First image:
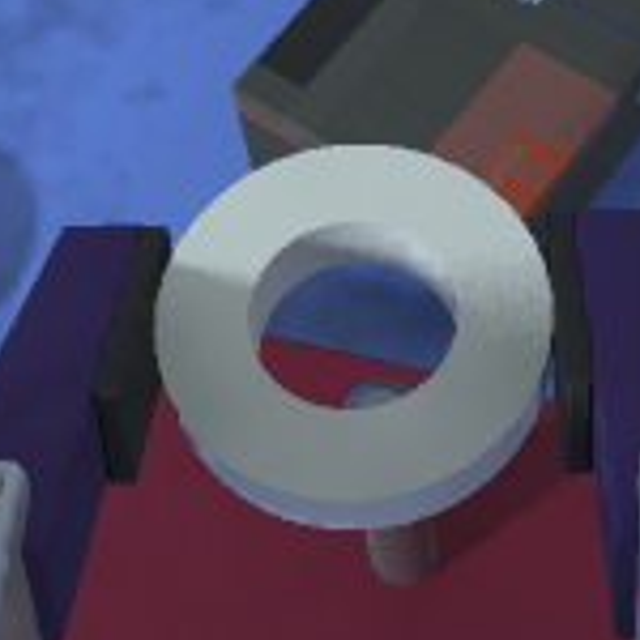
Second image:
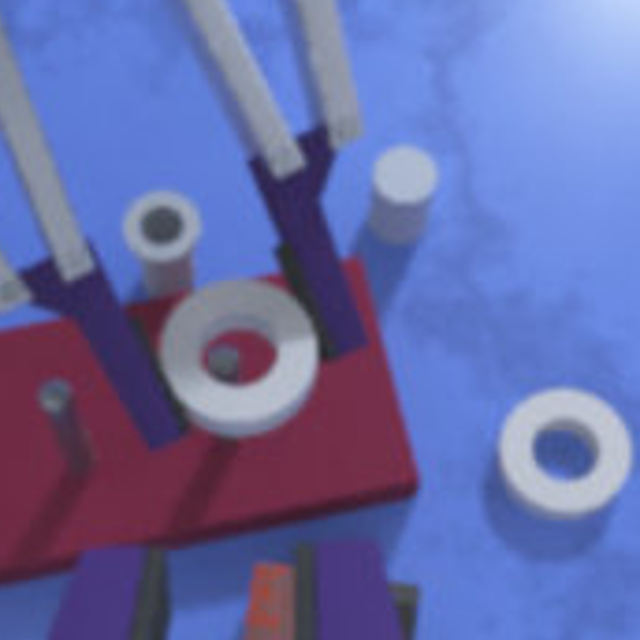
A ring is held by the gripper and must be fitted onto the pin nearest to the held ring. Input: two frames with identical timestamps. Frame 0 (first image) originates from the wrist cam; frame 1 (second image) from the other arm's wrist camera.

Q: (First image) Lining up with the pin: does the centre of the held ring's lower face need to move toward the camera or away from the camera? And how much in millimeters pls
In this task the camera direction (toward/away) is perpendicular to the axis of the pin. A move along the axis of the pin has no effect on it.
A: Toward, 5.0 mm
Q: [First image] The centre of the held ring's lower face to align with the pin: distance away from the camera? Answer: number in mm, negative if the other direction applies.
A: -5.0
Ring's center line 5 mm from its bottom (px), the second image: (238, 354)
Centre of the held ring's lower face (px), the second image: (239, 365)
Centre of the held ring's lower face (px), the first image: (358, 350)
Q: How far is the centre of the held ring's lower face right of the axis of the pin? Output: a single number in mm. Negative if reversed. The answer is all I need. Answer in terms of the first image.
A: -1.0
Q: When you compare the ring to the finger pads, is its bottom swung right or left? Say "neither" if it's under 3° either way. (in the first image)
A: neither
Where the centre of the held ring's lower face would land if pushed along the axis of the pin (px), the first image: (361, 362)
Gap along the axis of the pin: 2.5 mm
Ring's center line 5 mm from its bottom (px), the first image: (354, 325)
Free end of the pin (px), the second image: (223, 356)
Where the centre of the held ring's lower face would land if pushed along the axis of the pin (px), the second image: (240, 370)
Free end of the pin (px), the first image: (380, 410)
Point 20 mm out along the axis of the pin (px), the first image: (363, 308)
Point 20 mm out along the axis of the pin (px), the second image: (219, 312)
